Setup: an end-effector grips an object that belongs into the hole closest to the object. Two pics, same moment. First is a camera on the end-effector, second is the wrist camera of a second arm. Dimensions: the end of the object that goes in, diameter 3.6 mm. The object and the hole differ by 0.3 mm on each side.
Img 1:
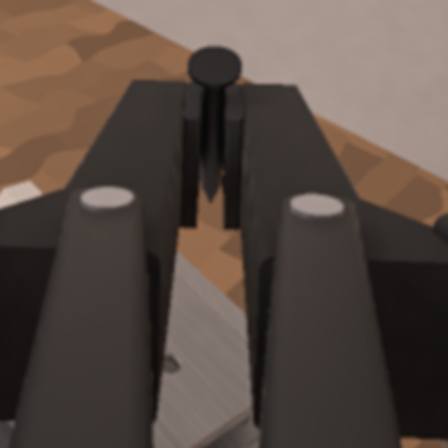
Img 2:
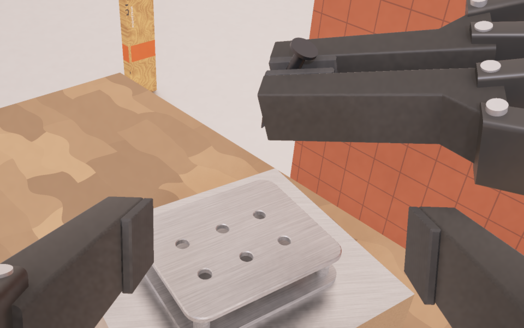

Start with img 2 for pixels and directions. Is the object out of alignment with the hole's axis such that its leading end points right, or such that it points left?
left
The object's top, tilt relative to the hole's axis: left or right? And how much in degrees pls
right, 17°
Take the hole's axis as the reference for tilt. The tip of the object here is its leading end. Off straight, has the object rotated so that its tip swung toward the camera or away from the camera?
Away from the camera
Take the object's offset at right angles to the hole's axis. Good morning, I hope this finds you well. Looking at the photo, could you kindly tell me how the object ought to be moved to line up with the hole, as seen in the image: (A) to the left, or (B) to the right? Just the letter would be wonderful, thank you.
B
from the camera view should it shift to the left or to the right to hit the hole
to the right
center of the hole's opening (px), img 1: (168, 363)
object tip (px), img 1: (210, 202)
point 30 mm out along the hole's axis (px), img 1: (203, 236)
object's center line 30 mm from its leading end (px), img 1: (214, 80)
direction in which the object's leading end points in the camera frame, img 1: [-0.01, 0.74, 0.67]
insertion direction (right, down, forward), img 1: [-0.21, 0.89, 0.40]
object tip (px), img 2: (261, 127)
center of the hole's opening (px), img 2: (259, 214)
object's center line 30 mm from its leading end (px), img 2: (299, 56)
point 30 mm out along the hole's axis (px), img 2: (266, 143)
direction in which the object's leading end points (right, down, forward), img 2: [-0.36, 0.60, 0.72]
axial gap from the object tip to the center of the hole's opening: 36 mm
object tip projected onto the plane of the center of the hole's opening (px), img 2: (253, 213)
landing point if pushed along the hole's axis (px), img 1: (168, 354)
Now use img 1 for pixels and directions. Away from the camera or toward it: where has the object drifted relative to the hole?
Away from it
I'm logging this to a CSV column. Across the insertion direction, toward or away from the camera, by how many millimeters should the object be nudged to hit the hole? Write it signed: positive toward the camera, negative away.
2
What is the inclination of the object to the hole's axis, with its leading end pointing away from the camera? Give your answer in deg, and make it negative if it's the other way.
20
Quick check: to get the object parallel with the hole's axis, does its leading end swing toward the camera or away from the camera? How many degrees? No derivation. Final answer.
toward, 20°
